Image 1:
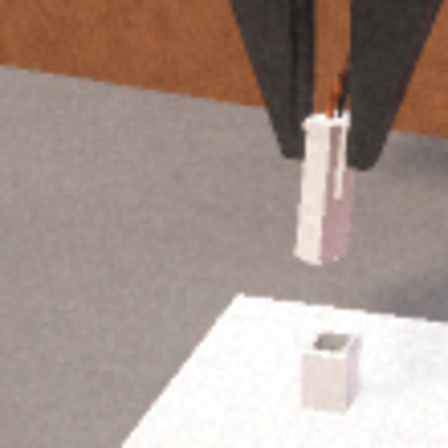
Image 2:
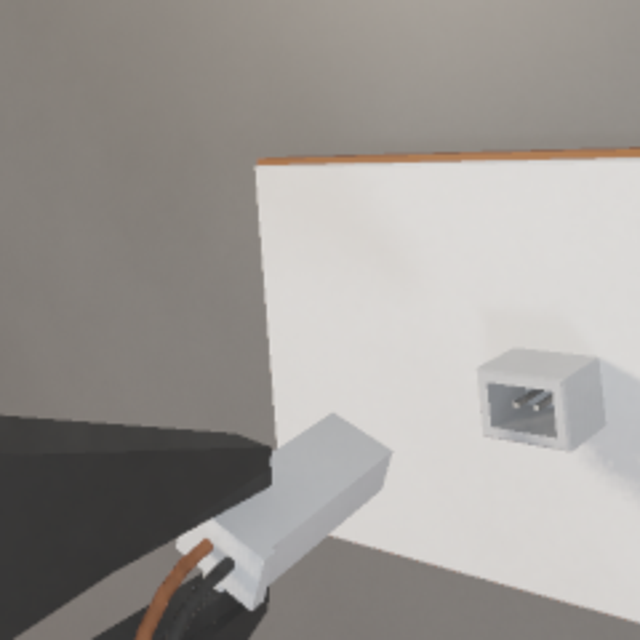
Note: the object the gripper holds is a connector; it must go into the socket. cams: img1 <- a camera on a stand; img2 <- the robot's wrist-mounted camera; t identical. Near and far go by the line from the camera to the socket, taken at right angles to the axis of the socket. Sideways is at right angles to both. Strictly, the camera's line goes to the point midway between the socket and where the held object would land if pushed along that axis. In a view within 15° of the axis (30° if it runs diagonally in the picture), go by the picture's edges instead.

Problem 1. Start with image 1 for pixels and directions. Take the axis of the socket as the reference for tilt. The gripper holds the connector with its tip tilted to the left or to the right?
The tip is tilted to the left.

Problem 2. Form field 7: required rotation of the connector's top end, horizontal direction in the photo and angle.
Left, 4°

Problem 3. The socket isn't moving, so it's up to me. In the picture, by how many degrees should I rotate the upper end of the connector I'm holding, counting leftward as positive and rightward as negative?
4°

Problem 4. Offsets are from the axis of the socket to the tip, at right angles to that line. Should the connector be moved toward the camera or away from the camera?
away from the camera

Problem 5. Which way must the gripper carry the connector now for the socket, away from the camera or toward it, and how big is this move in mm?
Away from the camera, 11.3 mm.

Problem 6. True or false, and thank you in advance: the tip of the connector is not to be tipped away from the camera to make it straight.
False

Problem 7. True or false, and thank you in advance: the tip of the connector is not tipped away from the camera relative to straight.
True

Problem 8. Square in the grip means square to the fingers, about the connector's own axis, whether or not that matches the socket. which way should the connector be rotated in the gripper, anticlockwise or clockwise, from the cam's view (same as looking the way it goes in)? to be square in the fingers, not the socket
anticlockwise

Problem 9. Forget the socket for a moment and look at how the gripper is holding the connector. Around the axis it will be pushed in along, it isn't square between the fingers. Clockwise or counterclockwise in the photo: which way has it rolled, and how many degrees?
clockwise, 17 degrees

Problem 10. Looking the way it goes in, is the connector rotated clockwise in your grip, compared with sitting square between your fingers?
Yes

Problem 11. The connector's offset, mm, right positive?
-2.3 mm

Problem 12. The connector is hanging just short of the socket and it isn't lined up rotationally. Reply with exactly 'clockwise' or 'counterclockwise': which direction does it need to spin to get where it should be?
counterclockwise
